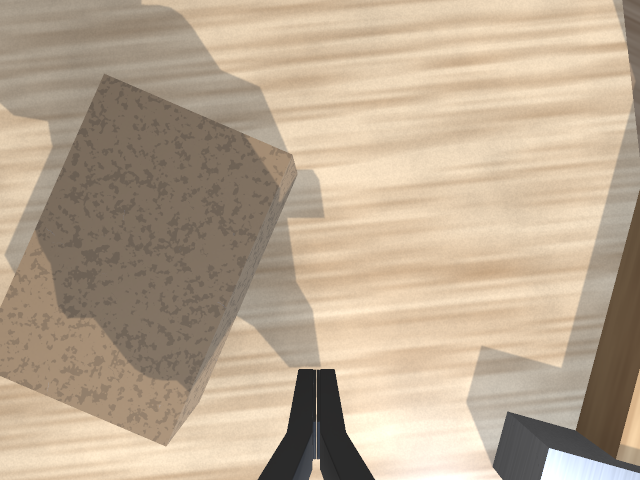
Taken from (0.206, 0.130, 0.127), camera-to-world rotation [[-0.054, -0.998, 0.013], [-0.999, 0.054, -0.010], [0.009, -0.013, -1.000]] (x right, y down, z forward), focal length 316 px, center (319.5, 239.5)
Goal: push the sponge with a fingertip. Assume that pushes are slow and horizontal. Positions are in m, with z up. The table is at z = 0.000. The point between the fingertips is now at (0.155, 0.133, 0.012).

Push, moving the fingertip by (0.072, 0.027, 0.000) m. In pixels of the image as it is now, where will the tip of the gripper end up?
(231, 193)

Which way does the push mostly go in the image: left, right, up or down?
up

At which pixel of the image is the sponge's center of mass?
(157, 257)

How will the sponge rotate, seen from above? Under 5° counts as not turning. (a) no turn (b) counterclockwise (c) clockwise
b

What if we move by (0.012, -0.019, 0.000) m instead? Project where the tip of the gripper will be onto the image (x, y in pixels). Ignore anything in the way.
(366, 352)

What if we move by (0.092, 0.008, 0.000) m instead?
(282, 135)

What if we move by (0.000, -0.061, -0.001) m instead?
(482, 375)
